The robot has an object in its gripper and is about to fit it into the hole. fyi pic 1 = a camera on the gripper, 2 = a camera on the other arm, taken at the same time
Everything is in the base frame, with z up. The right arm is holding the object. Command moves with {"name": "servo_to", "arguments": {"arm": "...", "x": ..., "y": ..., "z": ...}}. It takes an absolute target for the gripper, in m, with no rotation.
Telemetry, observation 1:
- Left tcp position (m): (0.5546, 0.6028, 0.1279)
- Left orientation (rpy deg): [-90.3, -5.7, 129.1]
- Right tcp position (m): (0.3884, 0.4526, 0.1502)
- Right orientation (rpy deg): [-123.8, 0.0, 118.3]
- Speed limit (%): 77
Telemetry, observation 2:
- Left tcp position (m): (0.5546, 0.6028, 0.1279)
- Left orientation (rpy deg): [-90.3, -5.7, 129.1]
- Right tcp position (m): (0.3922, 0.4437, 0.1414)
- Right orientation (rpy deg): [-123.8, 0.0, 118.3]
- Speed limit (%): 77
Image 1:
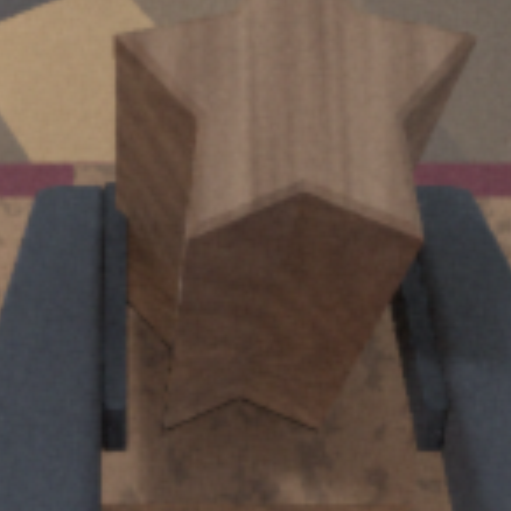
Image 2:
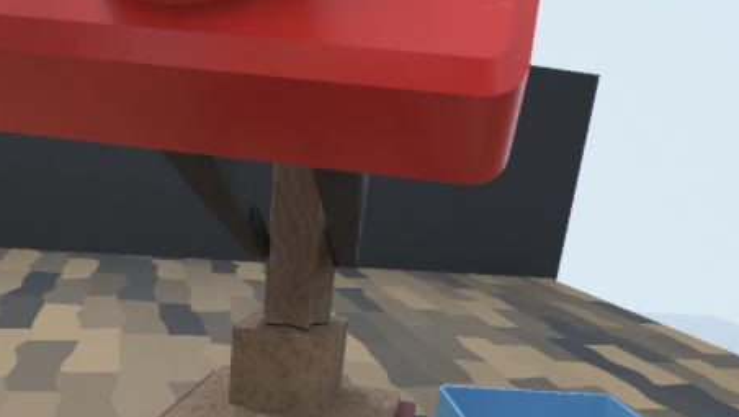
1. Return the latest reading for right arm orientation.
[-123.8, 0.0, 118.3]
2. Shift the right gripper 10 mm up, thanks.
{"name": "servo_to", "arguments": {"arm": "right", "x": 0.3922, "y": 0.4437, "z": 0.1514}}
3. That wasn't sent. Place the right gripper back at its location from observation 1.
{"name": "servo_to", "arguments": {"arm": "right", "x": 0.3884, "y": 0.4526, "z": 0.1502}}
